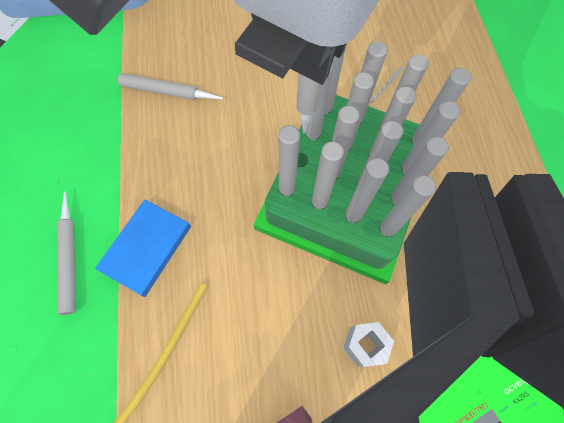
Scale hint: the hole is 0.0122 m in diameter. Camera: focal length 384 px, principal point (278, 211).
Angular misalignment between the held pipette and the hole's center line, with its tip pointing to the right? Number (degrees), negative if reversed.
0

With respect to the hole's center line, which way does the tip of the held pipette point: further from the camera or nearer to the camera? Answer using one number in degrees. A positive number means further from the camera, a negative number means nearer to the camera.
0

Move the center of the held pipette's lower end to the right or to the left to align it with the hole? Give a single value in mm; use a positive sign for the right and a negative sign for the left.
-0.4

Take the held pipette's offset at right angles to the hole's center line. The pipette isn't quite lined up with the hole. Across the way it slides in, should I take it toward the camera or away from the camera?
away

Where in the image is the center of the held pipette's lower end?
(303, 132)

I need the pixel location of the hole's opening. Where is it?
(300, 160)

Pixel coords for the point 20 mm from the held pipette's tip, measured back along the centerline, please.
(305, 113)

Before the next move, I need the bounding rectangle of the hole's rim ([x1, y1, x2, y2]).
[292, 152, 308, 167]

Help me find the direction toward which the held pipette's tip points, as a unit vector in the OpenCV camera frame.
[0.00, 0.35, 0.94]

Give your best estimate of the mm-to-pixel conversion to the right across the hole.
1.3

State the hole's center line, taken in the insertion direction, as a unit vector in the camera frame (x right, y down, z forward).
[0.00, 0.36, 0.93]

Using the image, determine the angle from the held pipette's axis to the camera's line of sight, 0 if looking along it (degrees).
33

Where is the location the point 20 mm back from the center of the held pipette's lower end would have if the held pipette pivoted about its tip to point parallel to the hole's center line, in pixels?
(305, 113)

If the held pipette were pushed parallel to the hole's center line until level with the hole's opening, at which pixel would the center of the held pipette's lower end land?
(300, 161)

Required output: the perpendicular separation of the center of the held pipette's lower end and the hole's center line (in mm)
1.5
